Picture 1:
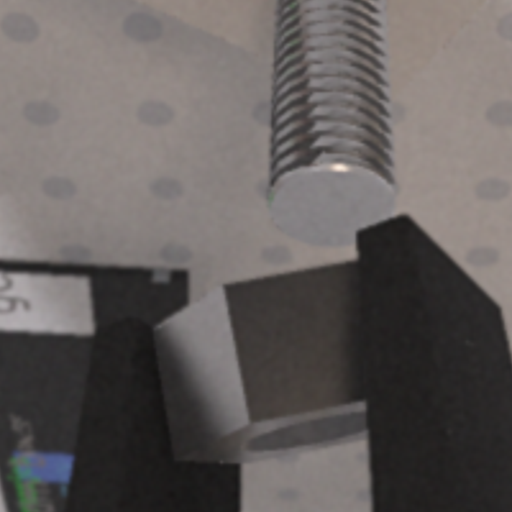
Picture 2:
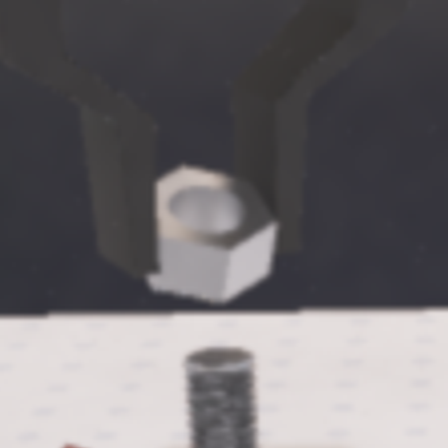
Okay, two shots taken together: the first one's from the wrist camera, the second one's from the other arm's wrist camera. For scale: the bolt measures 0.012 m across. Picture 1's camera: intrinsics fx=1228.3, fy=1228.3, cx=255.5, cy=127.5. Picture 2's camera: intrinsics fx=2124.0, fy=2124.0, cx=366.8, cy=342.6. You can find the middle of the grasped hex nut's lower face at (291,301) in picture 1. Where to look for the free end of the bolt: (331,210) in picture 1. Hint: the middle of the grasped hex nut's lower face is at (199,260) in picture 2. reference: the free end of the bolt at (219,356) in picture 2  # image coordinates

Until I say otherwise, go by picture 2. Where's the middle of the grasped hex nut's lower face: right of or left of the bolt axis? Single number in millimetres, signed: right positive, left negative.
-2
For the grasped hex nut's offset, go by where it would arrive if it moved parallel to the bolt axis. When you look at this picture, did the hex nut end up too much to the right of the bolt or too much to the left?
left
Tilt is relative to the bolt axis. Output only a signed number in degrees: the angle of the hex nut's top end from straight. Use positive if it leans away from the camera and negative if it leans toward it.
-23
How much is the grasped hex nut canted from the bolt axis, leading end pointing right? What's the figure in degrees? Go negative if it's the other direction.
-10
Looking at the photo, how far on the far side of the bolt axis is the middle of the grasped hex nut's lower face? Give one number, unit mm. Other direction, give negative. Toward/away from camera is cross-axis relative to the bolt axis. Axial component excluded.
+6
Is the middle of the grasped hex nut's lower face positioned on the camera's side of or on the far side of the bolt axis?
far side
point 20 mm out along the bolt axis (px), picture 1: (332,406)
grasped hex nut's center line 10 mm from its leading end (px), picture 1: (319,428)
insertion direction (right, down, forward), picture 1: [0.04, -0.73, 0.69]
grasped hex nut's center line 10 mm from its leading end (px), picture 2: (206,209)
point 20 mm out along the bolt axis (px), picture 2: (212,233)
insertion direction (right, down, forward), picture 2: [0.03, 0.96, 0.29]
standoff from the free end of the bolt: 14 mm
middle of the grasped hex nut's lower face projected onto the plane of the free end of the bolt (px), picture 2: (203,345)
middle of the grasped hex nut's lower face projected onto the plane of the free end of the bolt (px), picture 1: (295,166)
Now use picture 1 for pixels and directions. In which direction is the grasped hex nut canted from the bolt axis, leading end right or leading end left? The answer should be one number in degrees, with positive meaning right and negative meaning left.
-13
